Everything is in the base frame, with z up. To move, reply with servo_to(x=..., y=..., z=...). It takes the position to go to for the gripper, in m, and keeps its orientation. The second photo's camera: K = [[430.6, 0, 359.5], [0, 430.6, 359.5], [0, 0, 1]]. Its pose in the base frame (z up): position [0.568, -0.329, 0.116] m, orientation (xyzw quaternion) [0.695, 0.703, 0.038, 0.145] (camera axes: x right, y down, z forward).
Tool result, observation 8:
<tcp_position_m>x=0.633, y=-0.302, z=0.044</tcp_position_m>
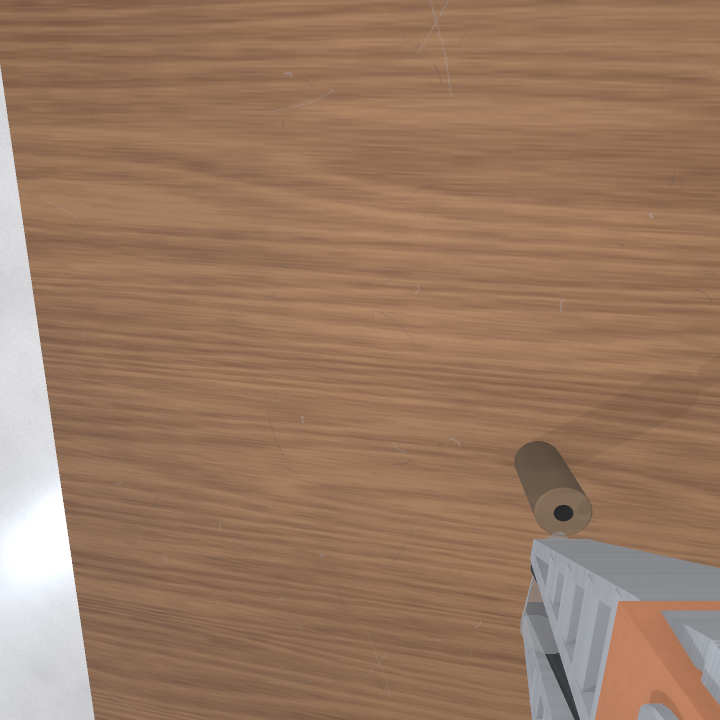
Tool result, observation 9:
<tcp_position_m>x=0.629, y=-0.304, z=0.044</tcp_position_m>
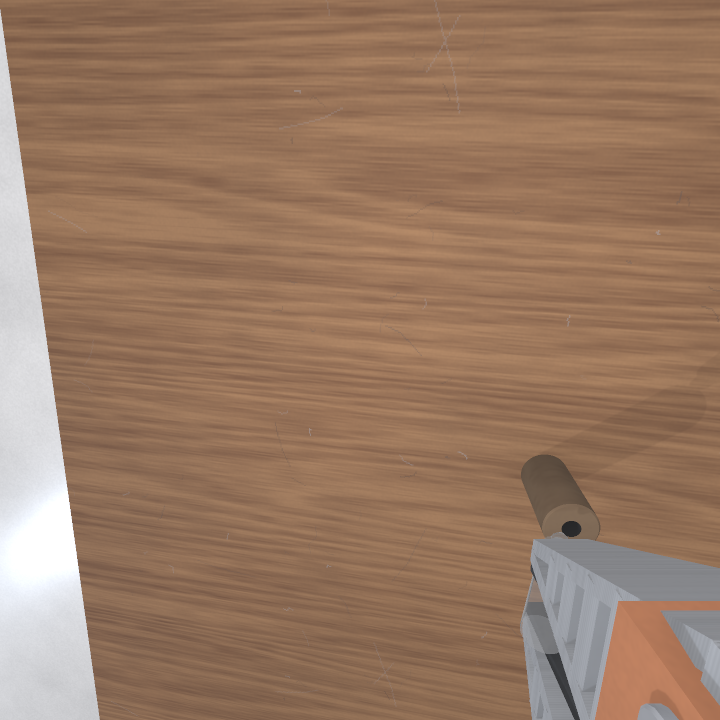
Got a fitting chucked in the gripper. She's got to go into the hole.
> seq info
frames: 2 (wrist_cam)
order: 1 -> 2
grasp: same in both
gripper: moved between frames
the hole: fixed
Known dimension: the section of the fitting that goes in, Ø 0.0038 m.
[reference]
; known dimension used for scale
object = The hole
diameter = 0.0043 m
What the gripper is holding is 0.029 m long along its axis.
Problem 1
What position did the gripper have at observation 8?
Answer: x=0.633, y=-0.302, z=0.044
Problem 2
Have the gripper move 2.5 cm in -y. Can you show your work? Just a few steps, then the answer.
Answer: Now at x=0.629, y=-0.304, z=0.044
Move by x=0.000, y=-0.025, z=0.000
x: 0.629 + 0.000 = 0.629
y: -0.304 - 0.025 = -0.329
z: 0.044 + 0.000 = 0.044
=> servo_to(x=0.629, y=-0.329, z=0.044)
